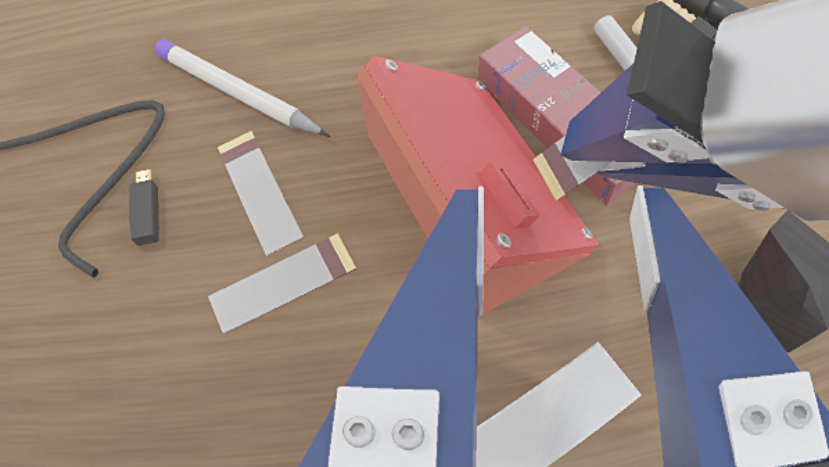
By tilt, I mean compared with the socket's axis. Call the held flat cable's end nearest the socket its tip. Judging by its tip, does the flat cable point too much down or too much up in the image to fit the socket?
up
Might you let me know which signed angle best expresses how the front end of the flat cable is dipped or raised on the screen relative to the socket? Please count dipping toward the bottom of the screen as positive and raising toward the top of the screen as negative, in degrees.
-8.3°
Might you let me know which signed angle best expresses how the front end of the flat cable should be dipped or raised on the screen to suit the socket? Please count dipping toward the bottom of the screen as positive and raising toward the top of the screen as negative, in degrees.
+8.3°
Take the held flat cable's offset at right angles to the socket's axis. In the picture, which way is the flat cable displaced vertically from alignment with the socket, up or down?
Down
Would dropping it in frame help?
No
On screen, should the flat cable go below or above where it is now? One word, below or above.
above
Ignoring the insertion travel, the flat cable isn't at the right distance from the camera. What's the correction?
Bring it closer to the camera.
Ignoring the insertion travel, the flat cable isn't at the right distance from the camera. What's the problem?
It's too far from the camera.
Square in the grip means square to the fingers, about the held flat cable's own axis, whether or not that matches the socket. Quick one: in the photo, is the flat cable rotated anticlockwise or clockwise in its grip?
It's rotated anticlockwise in its grip.
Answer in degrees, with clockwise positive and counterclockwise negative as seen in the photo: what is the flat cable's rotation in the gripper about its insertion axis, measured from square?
-29.5°
